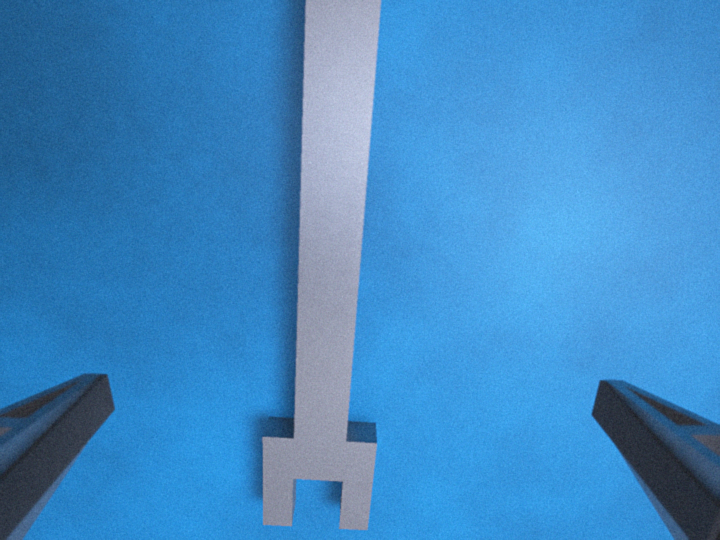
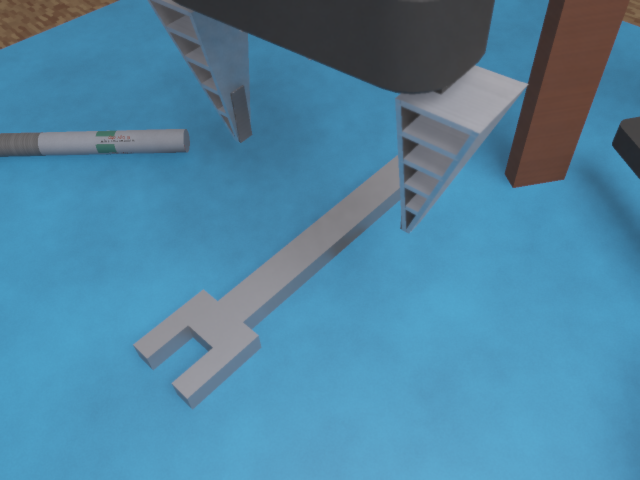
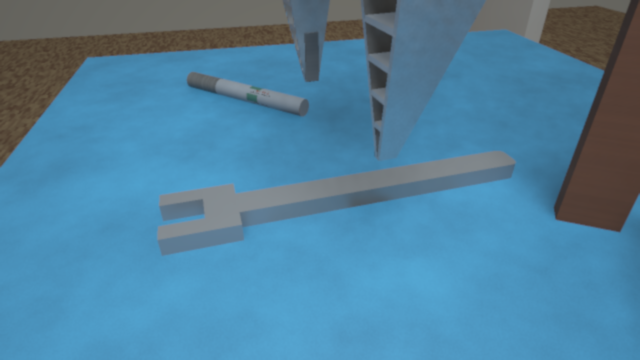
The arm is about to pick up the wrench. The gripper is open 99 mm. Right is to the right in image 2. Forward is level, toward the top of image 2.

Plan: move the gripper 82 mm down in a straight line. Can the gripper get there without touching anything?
No.
